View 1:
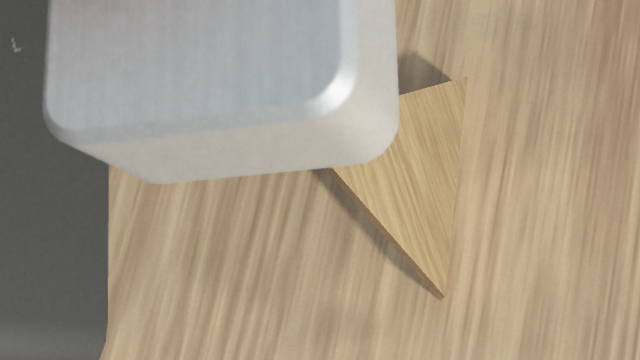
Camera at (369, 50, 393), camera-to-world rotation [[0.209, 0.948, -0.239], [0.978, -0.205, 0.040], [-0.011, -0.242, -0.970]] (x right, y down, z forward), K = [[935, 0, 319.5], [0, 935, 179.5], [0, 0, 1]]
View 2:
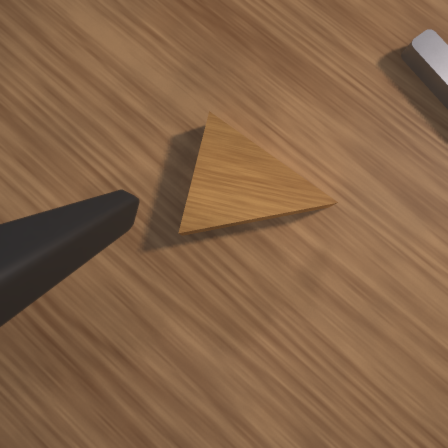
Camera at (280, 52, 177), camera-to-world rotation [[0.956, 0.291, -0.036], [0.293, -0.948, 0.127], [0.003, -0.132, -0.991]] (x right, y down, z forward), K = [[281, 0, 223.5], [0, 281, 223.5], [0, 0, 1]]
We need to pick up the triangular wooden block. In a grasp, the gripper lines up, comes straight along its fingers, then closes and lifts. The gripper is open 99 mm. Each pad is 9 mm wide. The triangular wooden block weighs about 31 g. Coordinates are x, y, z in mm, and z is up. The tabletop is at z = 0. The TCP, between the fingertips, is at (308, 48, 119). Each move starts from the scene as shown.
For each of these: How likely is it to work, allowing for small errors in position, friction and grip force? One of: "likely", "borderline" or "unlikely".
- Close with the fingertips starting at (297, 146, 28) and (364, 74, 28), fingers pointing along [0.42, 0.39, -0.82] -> unlikely
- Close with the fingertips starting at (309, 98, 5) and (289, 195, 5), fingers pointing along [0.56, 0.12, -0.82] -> unlikely
